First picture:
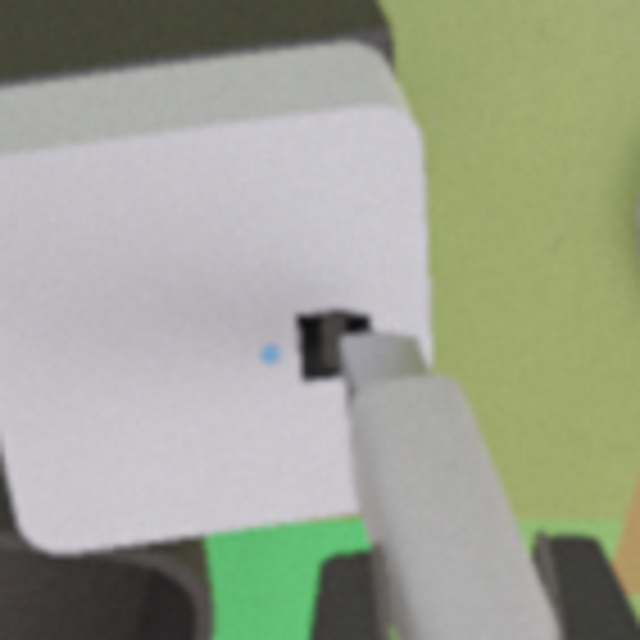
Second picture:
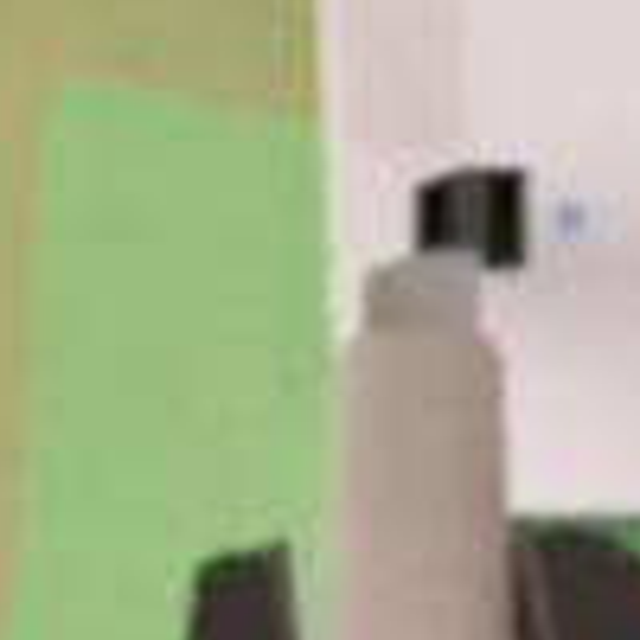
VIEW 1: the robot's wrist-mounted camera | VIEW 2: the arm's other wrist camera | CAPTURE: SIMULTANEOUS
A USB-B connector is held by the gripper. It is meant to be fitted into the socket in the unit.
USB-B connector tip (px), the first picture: (380, 365)
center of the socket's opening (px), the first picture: (336, 344)
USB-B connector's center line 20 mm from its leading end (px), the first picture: (425, 493)
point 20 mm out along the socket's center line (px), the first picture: (369, 465)
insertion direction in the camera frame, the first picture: [-0.10, -0.60, 0.79]
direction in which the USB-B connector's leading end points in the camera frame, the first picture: [-0.12, -0.60, 0.79]
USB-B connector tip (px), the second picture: (421, 303)
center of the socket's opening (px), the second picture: (469, 220)
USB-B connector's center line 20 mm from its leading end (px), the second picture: (417, 498)
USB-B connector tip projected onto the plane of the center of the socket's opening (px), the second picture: (420, 242)
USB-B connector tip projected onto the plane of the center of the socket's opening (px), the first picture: (368, 326)
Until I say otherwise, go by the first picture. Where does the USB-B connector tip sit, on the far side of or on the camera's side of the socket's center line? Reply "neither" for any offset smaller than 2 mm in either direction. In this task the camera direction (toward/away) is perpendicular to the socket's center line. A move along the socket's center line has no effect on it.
neither
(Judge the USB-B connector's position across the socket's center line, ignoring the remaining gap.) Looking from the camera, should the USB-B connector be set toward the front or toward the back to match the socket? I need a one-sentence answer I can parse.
It should be set toward the back.
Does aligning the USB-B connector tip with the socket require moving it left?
yes
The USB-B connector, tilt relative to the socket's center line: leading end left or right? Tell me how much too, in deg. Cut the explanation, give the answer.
1 deg left
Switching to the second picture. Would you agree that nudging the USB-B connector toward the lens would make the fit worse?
No
